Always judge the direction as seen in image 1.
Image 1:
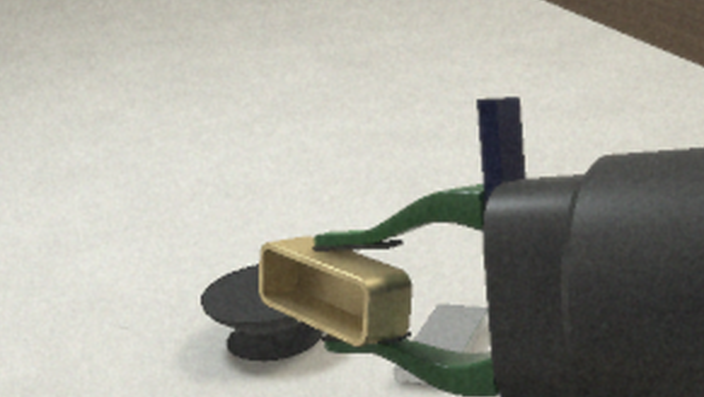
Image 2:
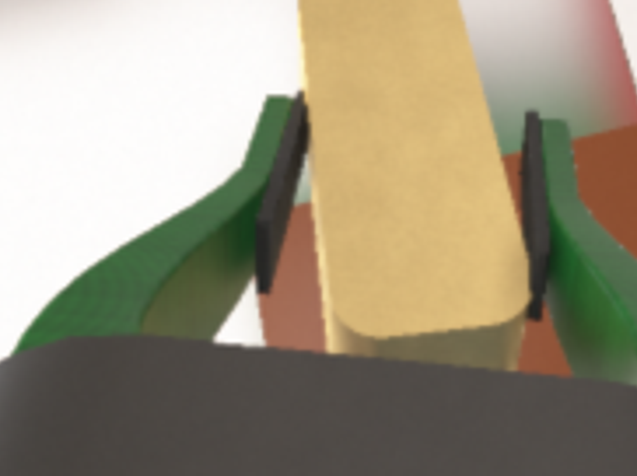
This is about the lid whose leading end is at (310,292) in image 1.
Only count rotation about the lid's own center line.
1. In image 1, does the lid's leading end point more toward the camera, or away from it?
toward
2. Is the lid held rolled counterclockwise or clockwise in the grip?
clockwise
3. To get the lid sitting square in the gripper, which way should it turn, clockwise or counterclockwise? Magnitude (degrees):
13° counterclockwise
